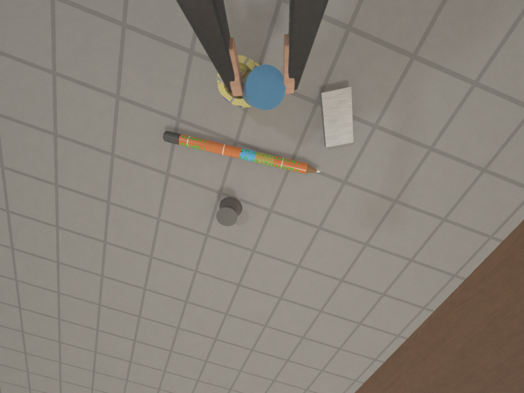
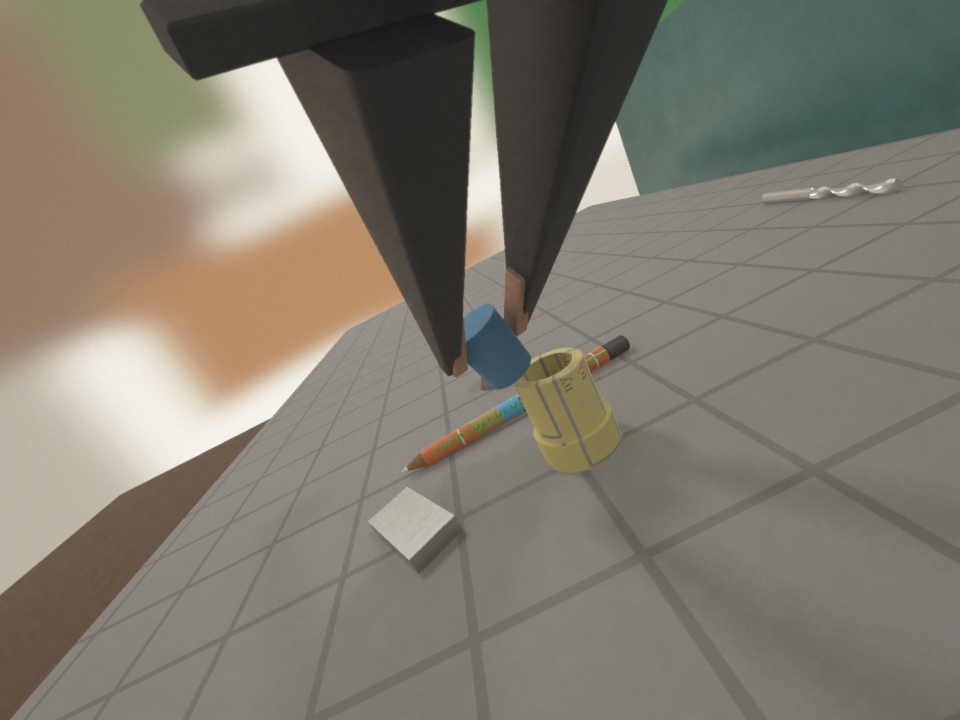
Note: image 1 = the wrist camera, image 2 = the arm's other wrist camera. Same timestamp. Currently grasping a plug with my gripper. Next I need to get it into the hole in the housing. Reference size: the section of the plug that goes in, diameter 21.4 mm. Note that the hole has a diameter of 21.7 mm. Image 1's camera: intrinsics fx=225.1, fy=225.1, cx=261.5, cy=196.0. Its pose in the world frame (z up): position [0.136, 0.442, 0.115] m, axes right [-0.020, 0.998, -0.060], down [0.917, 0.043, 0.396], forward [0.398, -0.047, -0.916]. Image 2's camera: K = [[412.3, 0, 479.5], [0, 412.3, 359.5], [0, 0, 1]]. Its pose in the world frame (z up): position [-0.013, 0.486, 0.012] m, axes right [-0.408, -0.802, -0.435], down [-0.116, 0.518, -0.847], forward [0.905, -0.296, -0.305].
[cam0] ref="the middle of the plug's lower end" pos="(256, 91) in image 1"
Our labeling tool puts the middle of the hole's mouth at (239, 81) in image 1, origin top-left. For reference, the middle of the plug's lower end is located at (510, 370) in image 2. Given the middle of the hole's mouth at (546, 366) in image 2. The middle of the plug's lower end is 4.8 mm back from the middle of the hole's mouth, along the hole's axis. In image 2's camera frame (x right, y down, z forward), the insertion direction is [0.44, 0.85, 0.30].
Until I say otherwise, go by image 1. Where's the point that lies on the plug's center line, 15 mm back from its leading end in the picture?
(261, 89)
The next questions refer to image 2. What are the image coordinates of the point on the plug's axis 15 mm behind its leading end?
(487, 344)
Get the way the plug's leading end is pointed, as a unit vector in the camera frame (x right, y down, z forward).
[0.63, 0.66, 0.41]
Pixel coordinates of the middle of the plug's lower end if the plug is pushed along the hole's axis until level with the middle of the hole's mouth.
(515, 380)
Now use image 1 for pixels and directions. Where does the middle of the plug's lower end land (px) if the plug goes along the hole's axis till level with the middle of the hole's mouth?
(257, 91)
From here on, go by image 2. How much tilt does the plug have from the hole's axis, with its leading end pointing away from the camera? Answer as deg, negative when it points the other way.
9
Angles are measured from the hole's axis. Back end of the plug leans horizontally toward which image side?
Left
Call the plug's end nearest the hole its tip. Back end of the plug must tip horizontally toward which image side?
Right
